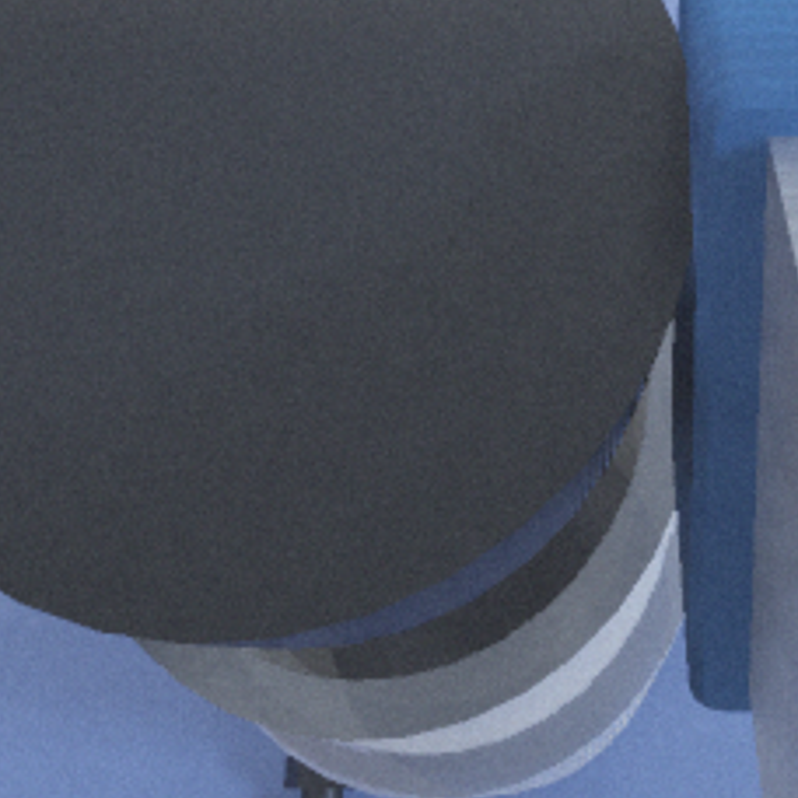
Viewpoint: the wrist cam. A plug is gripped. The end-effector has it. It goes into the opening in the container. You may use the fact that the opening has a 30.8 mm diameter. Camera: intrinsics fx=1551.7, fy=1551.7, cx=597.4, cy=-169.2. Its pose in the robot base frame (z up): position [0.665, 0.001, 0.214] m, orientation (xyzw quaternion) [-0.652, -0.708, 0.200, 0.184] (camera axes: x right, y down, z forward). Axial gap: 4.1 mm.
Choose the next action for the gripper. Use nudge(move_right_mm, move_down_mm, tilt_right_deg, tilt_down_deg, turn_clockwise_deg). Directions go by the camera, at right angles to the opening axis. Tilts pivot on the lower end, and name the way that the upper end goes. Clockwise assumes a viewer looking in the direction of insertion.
nudge(0.0, 0.0, 0, 0, 0)
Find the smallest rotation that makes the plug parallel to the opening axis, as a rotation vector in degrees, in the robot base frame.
[0, 0, 0]
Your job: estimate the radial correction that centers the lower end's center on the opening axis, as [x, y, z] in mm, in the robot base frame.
[0.0, 0.0, 0.0]
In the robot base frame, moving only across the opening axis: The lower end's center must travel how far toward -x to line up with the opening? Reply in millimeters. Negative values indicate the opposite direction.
0.0
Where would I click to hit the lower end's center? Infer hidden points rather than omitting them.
(372, 357)
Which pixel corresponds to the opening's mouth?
(381, 374)
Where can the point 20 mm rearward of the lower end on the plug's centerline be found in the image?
(316, 252)
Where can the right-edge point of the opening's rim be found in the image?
(649, 374)
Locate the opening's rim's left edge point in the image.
(113, 374)
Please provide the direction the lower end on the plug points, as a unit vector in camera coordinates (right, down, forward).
[0.00, 0.52, 0.85]
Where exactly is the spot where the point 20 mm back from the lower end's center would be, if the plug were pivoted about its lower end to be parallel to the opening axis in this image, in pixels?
(316, 252)
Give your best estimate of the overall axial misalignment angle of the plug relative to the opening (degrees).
0
